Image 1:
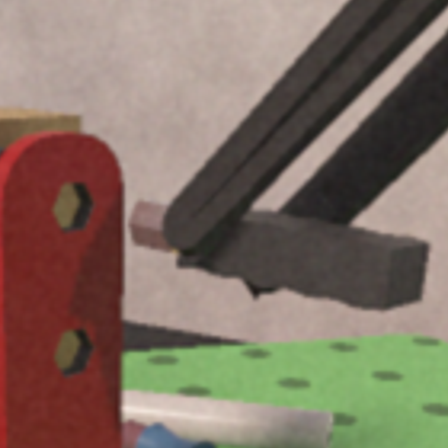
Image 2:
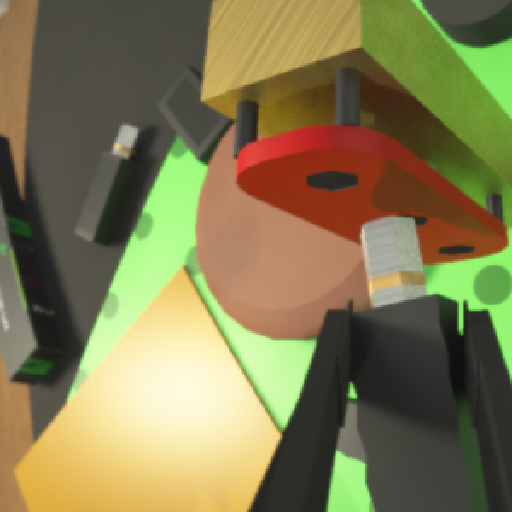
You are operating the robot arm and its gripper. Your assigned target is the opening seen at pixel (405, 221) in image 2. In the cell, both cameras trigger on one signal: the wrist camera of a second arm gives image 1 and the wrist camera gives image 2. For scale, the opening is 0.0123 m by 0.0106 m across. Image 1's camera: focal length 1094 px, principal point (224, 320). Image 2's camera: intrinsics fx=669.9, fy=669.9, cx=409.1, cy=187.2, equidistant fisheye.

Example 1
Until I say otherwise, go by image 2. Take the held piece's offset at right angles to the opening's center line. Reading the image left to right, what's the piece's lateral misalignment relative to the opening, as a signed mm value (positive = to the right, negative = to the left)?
-4.2 mm
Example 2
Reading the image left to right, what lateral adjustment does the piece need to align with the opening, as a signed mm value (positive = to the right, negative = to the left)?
+4.2 mm
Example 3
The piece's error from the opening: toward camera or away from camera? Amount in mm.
Toward camera, 33.1 mm.
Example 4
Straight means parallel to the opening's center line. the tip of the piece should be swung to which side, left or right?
right
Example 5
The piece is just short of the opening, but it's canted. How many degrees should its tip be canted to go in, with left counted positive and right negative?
-7°
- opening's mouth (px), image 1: (74, 352)
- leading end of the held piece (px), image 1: (142, 221)
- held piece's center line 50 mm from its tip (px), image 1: (335, 261)
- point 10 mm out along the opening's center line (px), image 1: (104, 361)
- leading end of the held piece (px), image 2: (386, 225)
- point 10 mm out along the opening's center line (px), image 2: (406, 259)
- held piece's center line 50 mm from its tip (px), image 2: (428, 473)
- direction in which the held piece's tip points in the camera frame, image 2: [-0.16, -0.92, 0.36]
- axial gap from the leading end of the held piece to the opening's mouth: 10.9 mm
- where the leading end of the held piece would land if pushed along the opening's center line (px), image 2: (385, 175)
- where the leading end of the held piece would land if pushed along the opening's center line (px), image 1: (109, 215)
